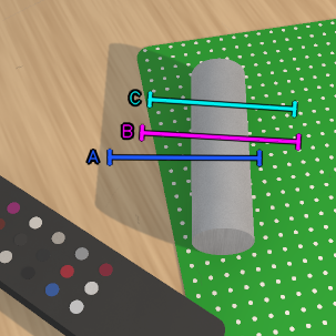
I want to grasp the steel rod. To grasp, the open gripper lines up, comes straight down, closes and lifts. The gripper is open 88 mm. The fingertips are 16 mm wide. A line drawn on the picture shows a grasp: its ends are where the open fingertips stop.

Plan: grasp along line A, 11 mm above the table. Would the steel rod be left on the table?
No.
